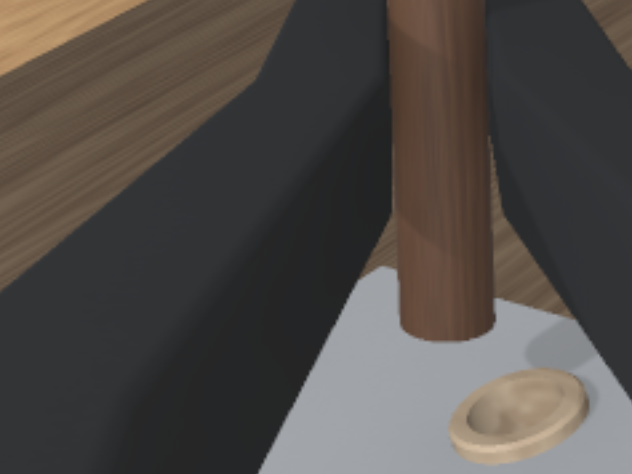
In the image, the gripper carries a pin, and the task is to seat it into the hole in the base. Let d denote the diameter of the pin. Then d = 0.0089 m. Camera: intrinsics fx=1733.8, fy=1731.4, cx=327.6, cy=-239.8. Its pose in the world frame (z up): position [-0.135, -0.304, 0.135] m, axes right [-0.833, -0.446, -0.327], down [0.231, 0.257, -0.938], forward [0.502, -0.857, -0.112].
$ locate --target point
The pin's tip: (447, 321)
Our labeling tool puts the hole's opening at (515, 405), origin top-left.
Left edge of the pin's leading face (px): (399, 324)
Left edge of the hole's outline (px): (467, 423)
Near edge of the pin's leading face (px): (454, 342)
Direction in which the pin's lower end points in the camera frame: [0.04, 0.99, 0.11]
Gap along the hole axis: 8.1 mm
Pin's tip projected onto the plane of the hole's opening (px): (475, 399)
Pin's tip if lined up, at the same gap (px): (487, 325)
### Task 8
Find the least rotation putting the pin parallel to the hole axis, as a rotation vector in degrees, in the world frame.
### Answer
[-8, 15, 0]
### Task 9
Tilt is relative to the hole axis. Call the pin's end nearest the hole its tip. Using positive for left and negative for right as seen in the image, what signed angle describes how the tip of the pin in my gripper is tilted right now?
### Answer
17°
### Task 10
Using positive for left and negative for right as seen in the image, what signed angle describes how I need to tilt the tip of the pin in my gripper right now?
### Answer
-17°
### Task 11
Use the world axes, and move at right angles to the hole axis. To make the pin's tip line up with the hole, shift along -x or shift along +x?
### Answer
-x
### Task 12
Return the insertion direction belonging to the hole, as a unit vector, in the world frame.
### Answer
[0.00, 0.00, -1.00]
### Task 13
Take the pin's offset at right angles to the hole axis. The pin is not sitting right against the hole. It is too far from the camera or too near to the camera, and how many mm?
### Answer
Too far from the camera, by 3.7 mm.
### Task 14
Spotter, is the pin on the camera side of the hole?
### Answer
No
